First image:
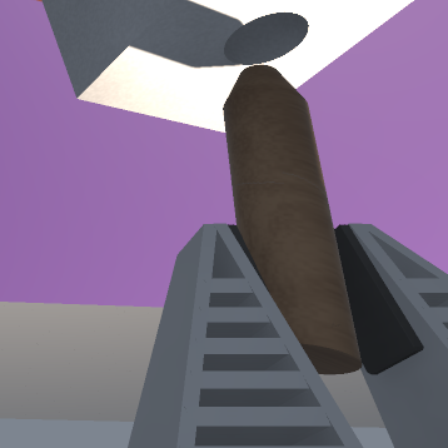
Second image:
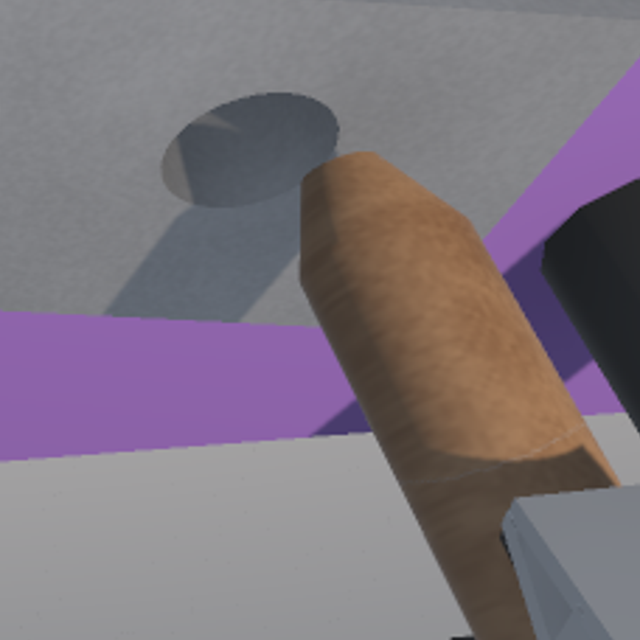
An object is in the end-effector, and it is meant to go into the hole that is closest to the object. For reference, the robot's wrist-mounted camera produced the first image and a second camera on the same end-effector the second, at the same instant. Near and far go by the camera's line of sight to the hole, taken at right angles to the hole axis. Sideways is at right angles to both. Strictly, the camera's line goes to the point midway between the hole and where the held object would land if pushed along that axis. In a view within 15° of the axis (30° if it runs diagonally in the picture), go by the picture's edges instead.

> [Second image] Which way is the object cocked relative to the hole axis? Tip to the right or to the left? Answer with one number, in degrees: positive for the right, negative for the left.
-1
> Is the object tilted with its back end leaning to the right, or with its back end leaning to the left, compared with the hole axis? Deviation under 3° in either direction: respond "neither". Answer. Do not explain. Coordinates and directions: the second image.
neither
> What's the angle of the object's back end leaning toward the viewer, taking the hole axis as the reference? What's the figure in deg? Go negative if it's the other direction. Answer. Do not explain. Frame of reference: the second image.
-17
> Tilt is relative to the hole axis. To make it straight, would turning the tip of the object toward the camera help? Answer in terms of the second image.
No
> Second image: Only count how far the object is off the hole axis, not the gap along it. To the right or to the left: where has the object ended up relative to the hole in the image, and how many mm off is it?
To the right, 6 mm
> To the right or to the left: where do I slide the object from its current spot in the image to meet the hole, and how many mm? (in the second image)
To the left, 6 mm
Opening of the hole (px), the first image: (265, 39)
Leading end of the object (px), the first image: (259, 74)
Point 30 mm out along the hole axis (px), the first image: (357, 178)
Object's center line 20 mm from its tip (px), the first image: (273, 167)
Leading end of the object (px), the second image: (339, 170)
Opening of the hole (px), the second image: (248, 152)
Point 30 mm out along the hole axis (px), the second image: (394, 462)
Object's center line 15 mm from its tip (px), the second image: (428, 337)
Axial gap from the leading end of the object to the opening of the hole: 3 mm
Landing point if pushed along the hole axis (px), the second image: (323, 140)
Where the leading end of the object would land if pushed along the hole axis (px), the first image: (250, 61)
